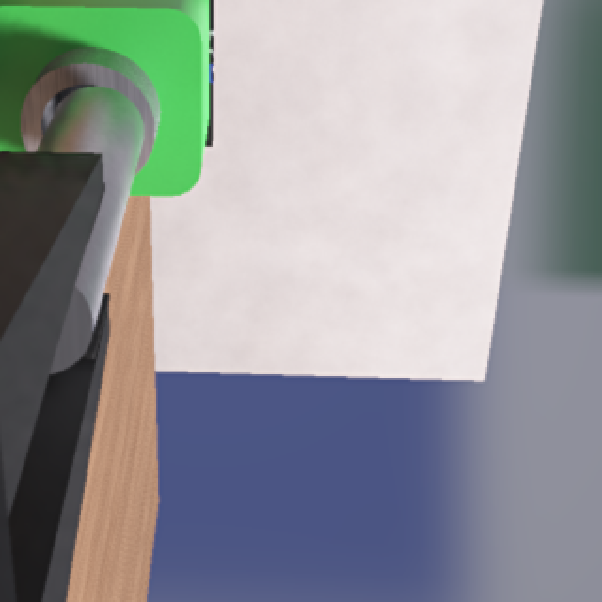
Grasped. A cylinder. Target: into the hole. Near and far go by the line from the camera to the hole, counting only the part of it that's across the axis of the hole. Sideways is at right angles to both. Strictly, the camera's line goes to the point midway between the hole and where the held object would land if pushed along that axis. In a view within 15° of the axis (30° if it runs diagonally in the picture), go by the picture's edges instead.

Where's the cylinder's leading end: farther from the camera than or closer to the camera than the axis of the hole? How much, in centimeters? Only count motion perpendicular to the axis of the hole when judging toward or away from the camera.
Closer, 0.35 cm
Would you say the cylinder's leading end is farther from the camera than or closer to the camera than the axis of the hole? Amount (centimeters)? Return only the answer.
Closer, 0.35 cm
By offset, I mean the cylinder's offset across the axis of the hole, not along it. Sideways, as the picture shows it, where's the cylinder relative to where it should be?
Too far right
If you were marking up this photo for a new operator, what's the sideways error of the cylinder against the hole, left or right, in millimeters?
Right, 1.9 mm
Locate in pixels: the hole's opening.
(87, 128)
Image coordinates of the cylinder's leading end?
(98, 130)
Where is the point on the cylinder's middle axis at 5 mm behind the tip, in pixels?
(94, 140)
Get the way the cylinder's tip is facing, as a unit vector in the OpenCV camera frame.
[0.04, -0.46, 0.89]
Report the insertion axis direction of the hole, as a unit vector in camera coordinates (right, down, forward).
[0.04, -0.45, 0.89]
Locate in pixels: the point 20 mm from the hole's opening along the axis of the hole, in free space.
(71, 168)
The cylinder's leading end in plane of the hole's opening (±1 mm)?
No
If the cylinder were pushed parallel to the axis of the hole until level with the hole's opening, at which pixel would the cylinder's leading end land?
(103, 117)
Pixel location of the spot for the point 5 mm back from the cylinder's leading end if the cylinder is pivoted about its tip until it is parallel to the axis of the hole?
(94, 139)
